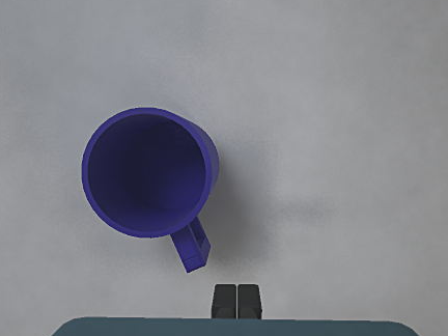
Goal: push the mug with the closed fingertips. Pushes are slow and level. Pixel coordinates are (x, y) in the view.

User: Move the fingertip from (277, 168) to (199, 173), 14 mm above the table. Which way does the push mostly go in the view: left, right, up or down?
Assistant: left

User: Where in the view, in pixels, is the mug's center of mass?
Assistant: (166, 176)

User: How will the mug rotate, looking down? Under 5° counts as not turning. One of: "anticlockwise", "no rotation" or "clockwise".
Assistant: no rotation
